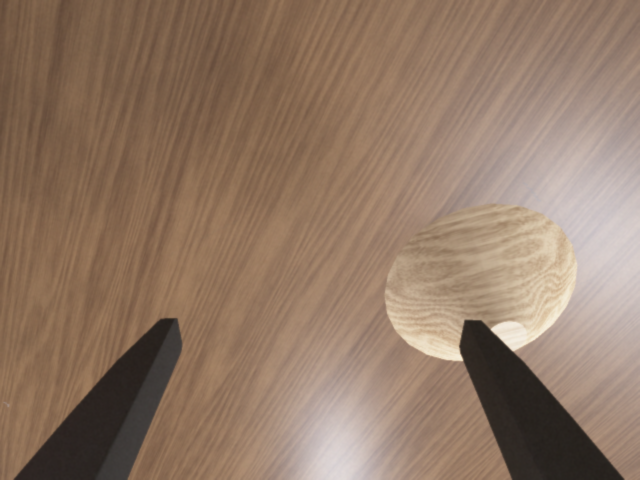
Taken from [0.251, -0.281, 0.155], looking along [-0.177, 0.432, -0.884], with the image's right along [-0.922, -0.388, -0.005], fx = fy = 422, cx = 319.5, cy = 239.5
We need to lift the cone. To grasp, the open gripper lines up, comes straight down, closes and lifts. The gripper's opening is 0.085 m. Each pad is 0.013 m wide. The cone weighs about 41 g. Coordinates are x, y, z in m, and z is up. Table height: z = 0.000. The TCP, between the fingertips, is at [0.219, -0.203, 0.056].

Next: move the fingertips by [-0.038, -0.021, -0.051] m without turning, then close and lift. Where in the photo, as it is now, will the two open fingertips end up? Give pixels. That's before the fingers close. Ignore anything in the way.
[322, 239] and [533, 240]

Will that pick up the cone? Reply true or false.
false
